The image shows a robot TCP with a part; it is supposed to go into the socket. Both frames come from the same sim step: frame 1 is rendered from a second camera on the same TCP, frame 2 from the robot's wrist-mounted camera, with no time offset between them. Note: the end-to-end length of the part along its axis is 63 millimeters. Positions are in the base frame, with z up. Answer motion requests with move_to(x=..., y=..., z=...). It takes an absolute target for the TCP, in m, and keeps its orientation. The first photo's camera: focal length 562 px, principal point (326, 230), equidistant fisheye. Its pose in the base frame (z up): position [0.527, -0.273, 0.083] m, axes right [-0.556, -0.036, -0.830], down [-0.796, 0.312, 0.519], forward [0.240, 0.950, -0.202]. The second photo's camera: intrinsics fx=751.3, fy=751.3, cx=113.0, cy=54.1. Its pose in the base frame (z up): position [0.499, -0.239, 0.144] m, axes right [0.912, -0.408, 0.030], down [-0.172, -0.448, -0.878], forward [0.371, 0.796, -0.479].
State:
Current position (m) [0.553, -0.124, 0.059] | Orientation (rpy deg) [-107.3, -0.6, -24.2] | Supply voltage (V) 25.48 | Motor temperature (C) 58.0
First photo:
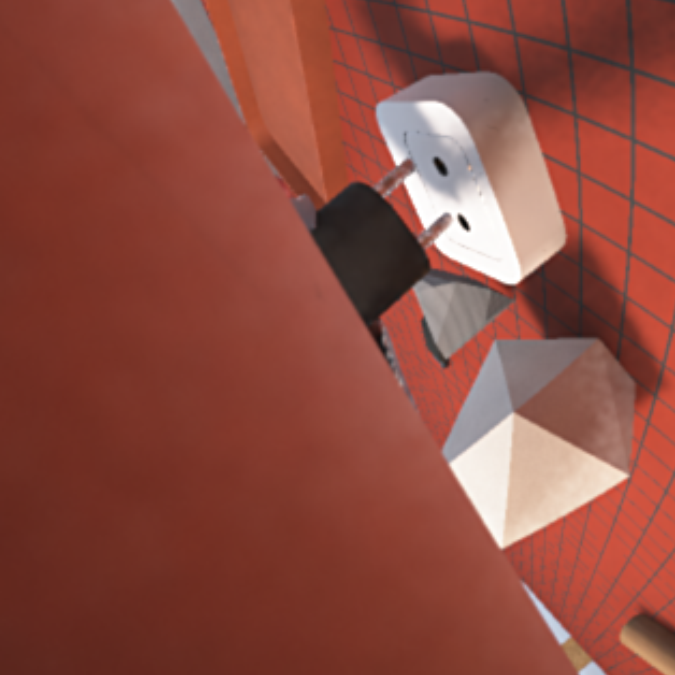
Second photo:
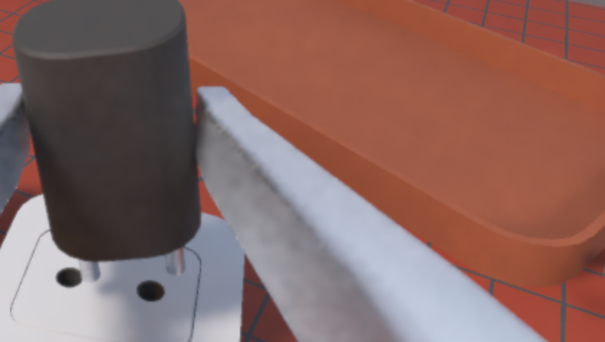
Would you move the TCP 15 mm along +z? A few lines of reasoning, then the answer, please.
Now at [0.553, -0.124, 0.059]
Move by [0.000, 0.000, 0.015]
x: 0.553 + 0.000 = 0.553
y: -0.124 + 0.000 = -0.124
z: 0.059 + 0.015 = 0.074
Answer: move_to(x=0.553, y=-0.124, z=0.074)
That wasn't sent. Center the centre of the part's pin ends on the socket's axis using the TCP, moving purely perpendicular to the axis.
move_to(x=0.549, y=-0.119, z=0.059)
